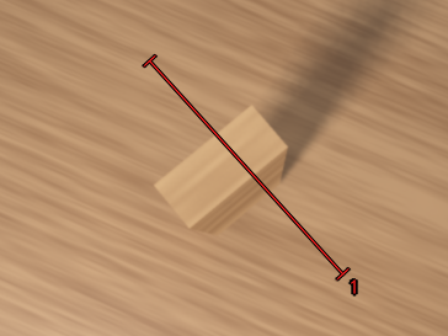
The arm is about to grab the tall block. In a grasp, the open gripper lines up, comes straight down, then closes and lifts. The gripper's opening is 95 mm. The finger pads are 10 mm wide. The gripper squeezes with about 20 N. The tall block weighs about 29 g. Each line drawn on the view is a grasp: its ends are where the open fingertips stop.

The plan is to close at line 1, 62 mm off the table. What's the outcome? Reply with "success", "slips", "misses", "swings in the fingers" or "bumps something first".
success
